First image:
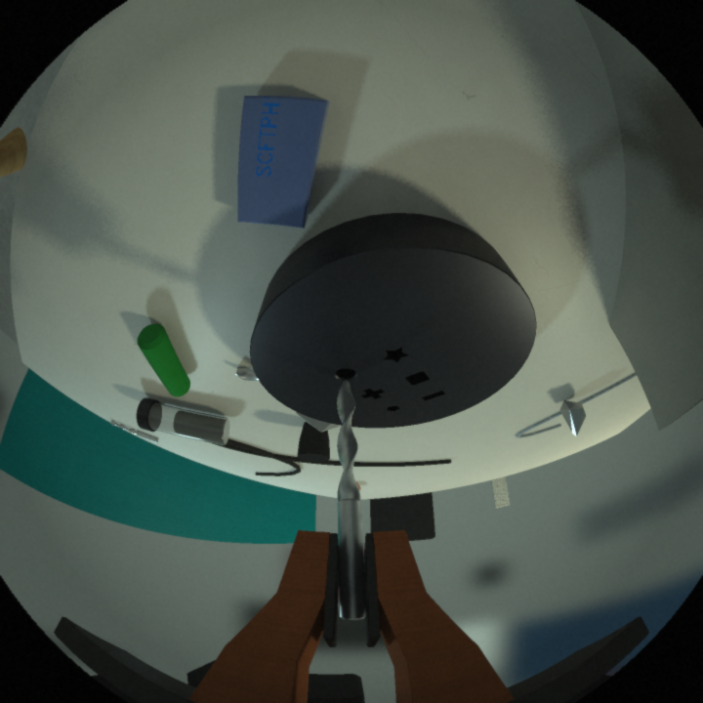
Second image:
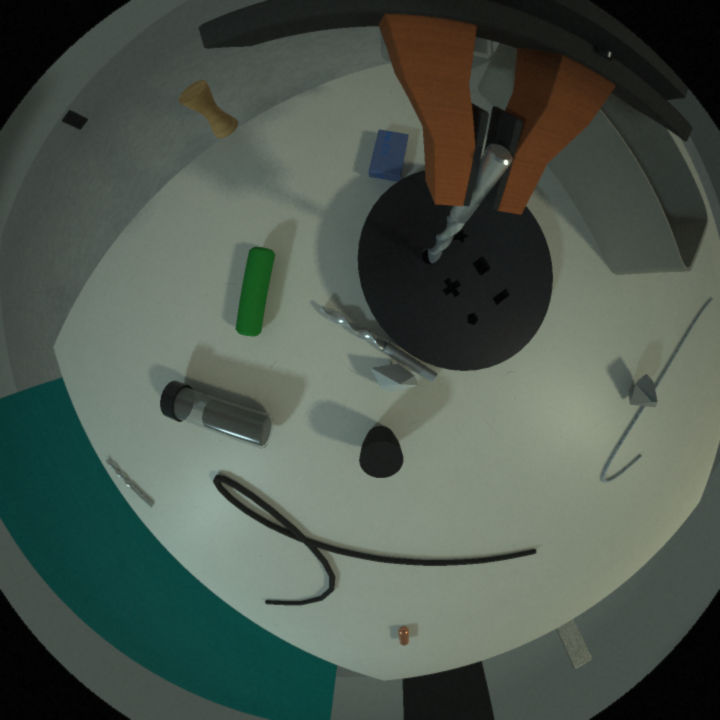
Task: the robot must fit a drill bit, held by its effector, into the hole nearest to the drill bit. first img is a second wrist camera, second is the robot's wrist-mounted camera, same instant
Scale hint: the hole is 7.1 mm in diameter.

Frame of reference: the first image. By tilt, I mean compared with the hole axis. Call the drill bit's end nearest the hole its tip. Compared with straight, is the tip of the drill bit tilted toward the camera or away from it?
The tip is tilted 9° away from the camera.
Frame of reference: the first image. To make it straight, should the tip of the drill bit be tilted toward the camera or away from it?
The tip should be tilted 9° toward the camera.
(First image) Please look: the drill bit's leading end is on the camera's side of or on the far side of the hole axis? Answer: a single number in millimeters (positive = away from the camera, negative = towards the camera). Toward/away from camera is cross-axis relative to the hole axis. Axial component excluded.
1.2
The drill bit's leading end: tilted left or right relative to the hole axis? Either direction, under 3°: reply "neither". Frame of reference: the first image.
neither
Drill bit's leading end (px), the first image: [345, 385]
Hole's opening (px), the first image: [345, 374]
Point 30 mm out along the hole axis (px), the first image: [345, 459]
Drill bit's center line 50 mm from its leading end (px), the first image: [350, 538]
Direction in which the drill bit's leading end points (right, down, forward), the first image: [-0.03, -0.69, 0.72]
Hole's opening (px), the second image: [429, 256]
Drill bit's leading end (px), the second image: [431, 257]
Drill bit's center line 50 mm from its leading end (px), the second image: [469, 199]
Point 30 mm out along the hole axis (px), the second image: [446, 240]
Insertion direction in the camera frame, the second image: [0.05, -0.19, 0.98]
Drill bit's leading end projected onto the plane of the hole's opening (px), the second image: [429, 258]
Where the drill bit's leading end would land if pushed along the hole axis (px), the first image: [346, 376]
